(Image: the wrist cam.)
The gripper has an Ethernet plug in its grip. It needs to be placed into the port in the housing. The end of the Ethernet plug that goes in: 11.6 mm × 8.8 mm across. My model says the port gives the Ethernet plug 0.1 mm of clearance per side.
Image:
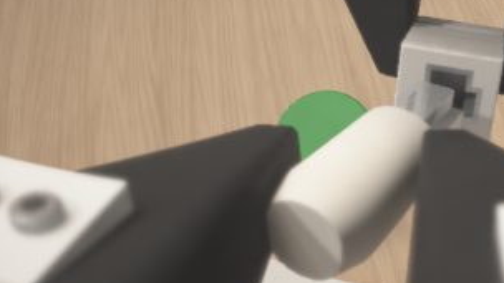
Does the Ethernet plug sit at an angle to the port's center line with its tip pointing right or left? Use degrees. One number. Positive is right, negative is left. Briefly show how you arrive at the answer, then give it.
Tip at [431, 114]
30 mm back along its center line: [351, 194]
If it were straight, that would be at [400, 207]
The difference has a component of 51.3 px left
At about 7.84 px/mm, that's 51.3 / 7.84 = 6.5 mm
Its rear end leans asin(6.5 / 30) = 13° that way, so its tip points right
Answer: 13

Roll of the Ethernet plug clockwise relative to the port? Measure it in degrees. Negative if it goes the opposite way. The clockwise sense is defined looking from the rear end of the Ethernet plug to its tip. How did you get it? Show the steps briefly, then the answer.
Across its tip, its midline runs from [408, 107] to [455, 121]
Matched to the port, that would run from [408, 107] to [455, 120]
So it's rolled about 1° clockwise
Answer: 1

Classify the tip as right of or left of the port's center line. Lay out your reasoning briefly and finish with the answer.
Tip at [431, 114], port at [445, 100]
Gap along the axis ≈ 10.1 mm
Pushed straight in, it lands at [438, 92]
Its miss has a component of 8.6 px left
Scale that way ≈ 5.27 px/mm
Offset = 8.6 / 5.27 = 1.6 mm
Answer: Left

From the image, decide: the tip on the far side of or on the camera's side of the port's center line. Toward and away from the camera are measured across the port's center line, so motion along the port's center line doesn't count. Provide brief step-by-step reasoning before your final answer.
Tip at [431, 114], port at [445, 100]
Gap along the axis ≈ 10.1 mm
Pushed straight in, it lands at [438, 92]
Its miss has a component of 5.8 px towards the camera
Scale that way ≈ 4.78 px/mm
Offset = 5.8 / 4.78 = 1.2 mm
Answer: Camera's side
